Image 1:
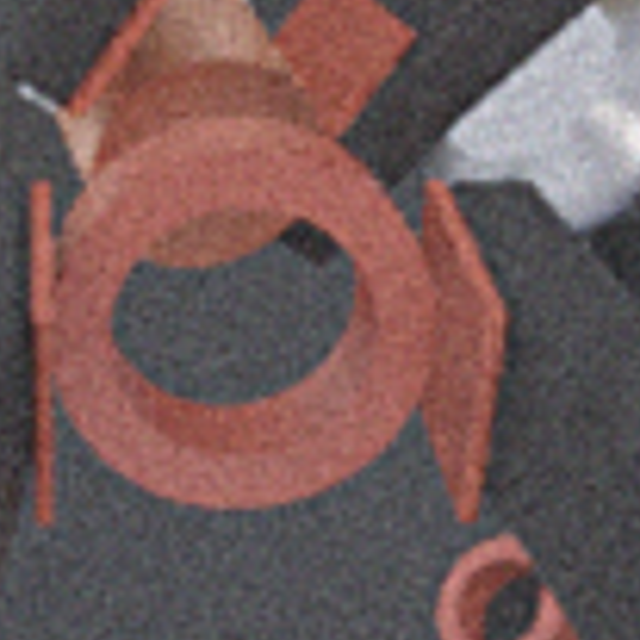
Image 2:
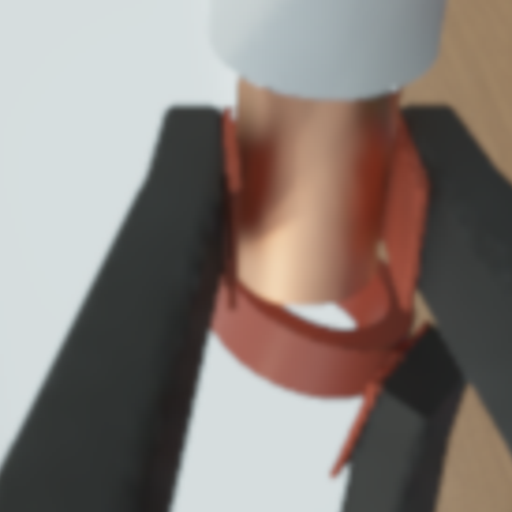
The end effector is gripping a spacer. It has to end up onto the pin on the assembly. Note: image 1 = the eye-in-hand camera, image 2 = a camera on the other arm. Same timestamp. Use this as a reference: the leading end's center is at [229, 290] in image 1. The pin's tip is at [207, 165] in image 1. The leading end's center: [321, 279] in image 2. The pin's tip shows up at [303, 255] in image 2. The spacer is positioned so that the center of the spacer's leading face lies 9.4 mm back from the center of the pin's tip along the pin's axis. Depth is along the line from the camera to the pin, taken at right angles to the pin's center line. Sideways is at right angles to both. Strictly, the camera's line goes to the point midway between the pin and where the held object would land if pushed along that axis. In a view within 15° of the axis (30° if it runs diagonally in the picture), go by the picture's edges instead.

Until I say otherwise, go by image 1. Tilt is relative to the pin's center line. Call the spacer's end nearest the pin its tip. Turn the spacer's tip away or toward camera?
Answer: toward
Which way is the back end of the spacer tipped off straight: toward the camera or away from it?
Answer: The back end is tipped toward the camera.
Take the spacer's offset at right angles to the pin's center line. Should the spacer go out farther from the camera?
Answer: No
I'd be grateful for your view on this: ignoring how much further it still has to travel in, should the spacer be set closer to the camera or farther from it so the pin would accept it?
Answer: closer
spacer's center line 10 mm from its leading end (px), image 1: [242, 335]
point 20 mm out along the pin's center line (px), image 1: [274, 292]
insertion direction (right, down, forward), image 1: [-0.17, -0.55, 0.82]
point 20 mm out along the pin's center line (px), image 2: [294, 355]
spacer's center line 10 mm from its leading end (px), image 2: [299, 329]
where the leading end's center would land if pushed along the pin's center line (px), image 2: [326, 231]
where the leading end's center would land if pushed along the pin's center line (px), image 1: [200, 232]
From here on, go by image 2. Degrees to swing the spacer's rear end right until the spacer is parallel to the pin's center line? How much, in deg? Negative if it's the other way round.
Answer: 15
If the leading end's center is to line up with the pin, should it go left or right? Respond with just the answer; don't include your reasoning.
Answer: left
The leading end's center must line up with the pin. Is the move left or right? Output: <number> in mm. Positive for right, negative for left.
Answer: -3
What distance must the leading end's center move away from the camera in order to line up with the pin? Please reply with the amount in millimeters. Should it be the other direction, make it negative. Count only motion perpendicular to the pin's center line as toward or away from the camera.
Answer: -6
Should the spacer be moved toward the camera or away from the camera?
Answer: toward the camera
